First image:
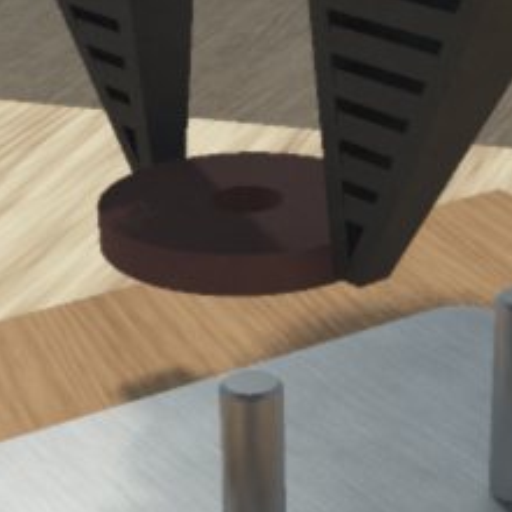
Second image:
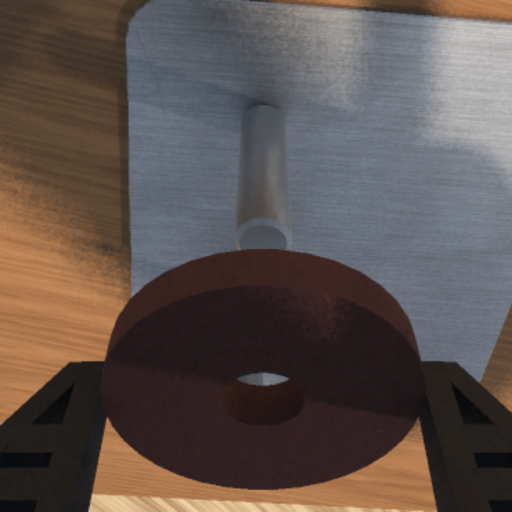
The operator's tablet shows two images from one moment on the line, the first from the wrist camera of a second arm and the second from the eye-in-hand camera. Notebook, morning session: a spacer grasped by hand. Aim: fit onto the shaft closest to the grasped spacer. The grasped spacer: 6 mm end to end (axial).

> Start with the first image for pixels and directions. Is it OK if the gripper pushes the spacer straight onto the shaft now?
Yes. It's lined up and straight, so push it straight on.
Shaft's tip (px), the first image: [250, 381]
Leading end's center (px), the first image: [247, 238]
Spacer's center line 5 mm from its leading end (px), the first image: [246, 204]
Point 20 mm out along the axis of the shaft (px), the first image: [247, 250]
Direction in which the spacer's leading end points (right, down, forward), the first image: [-0.01, 0.92, 0.38]
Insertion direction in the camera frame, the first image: [-0.01, 0.92, 0.38]
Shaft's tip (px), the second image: [263, 243]
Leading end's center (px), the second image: [262, 360]
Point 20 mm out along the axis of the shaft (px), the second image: [262, 349]
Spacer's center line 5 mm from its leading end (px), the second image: [262, 394]
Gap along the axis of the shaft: 21.7 mm
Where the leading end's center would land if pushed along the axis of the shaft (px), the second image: [263, 243]
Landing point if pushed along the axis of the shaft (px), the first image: [250, 381]

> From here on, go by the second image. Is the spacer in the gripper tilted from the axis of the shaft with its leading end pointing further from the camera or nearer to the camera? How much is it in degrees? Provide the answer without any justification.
0°

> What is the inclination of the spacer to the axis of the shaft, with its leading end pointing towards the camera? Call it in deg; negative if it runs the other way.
0
